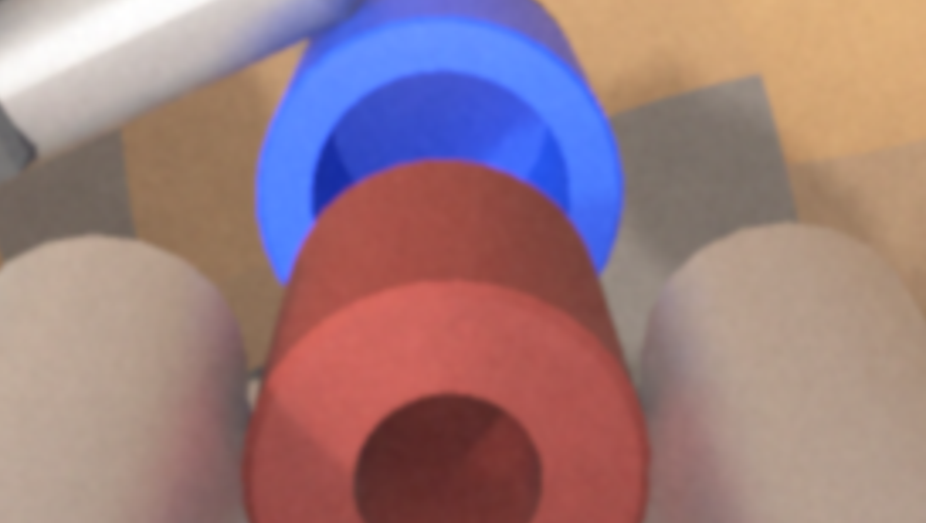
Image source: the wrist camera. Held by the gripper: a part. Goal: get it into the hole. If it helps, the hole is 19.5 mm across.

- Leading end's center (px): [443, 314]
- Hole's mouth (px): [441, 197]
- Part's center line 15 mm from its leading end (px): [446, 413]
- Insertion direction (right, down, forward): [-0.06, -0.20, 0.98]
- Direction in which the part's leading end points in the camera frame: [-0.07, -0.21, 0.98]
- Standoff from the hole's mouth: 26 mm
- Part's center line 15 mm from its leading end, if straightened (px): [445, 412]
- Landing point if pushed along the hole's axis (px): [441, 197]
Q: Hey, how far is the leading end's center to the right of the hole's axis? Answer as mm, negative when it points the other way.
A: 0
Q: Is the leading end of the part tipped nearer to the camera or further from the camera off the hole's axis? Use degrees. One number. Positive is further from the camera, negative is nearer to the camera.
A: 0
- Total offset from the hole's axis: 0 mm
